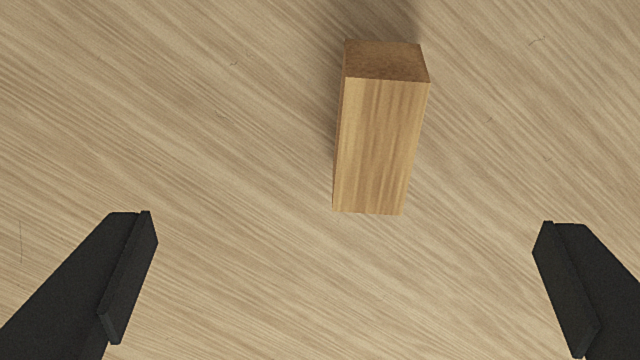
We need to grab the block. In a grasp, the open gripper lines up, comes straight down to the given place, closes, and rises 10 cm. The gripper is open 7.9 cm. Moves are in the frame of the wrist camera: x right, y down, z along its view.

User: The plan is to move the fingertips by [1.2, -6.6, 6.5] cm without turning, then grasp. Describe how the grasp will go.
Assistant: The fingers miss it, and close on air.

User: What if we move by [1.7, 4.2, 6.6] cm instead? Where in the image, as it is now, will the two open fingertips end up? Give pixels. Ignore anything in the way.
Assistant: [269, 332] and [505, 340]
